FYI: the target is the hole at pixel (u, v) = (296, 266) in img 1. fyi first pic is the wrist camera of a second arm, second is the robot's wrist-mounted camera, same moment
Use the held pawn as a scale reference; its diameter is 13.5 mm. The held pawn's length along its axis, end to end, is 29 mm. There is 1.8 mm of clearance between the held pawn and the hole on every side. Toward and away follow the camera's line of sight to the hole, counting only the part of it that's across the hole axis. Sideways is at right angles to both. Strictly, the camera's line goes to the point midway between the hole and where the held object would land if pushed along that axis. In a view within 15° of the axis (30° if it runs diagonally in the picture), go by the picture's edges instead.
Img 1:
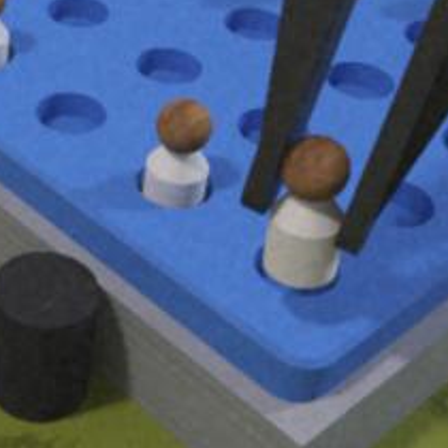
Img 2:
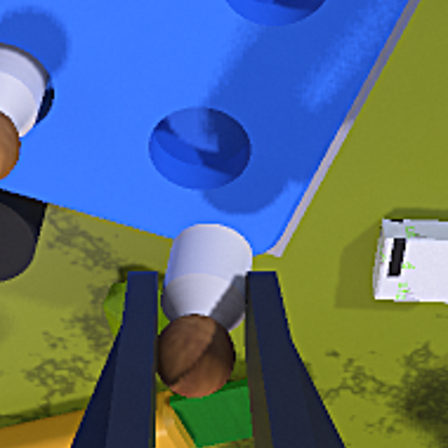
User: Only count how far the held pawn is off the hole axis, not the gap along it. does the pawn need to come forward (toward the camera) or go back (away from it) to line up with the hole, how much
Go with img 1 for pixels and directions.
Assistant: back, 12.9 mm
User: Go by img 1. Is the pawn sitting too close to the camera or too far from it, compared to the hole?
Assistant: Too close
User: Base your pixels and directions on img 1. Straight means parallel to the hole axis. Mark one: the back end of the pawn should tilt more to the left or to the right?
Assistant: right
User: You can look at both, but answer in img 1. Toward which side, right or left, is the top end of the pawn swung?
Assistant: left
